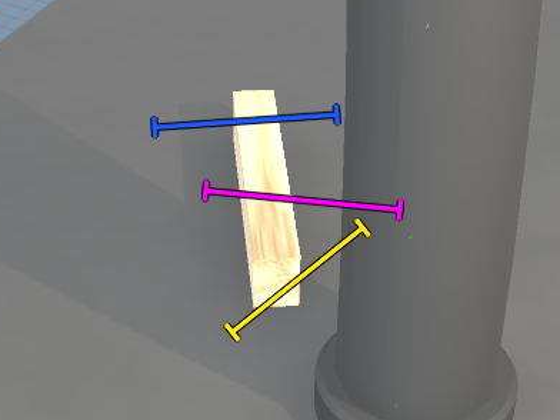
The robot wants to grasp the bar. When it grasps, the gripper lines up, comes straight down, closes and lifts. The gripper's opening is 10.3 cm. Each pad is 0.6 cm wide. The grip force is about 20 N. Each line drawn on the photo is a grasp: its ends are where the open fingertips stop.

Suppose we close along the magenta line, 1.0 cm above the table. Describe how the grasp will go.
It's held firmly, and lifts cleanly.
